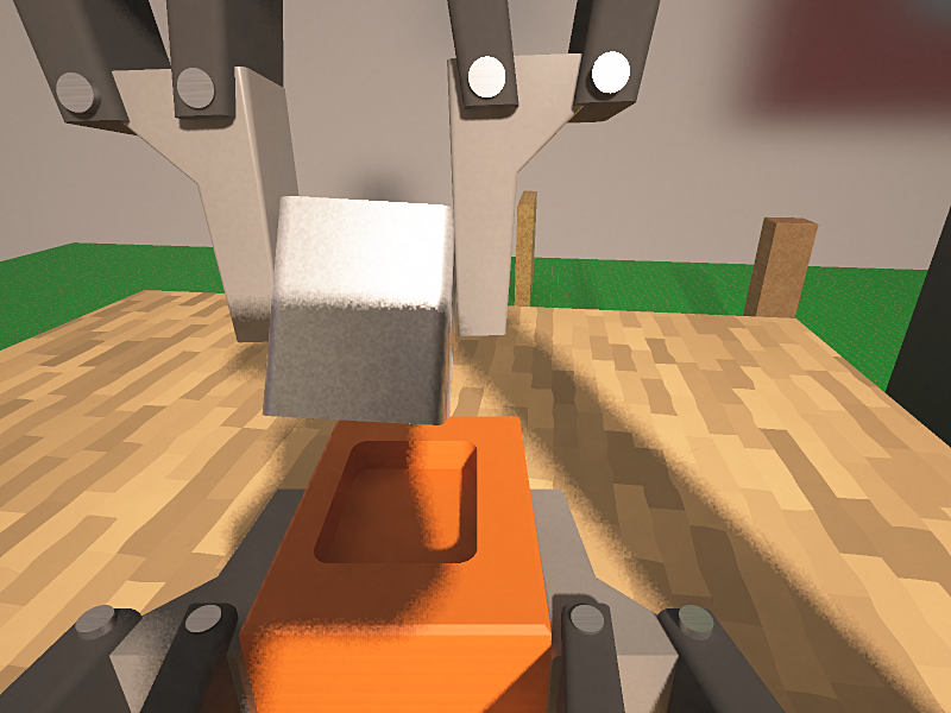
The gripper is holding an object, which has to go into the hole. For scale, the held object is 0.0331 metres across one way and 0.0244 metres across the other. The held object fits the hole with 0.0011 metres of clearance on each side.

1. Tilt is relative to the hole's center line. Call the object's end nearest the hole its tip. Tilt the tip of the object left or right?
Right
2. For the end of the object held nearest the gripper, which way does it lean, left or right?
right
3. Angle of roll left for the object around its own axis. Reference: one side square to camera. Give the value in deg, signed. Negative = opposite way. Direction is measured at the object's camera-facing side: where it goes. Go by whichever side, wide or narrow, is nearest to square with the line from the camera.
+10
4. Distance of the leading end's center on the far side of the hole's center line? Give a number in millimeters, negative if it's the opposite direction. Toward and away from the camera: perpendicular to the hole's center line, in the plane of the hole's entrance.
-5.1
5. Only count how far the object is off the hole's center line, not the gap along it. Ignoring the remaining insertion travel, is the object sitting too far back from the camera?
No.
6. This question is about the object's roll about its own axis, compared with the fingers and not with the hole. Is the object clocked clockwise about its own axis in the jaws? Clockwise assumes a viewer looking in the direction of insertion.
no
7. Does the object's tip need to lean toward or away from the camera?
It needs to lean away from the camera.
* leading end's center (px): x=372, y=415
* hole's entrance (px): x=406, y=492
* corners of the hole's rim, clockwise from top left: x=354, y=440, x=476, y=440, x=477, y=563, x=308, y=563
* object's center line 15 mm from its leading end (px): x=378, y=323
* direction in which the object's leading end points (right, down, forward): [-0.06, 1.00, -0.07]
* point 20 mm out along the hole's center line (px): x=400, y=397
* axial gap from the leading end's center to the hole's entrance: 19.9 mm
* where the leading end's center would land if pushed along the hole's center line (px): x=380, y=513
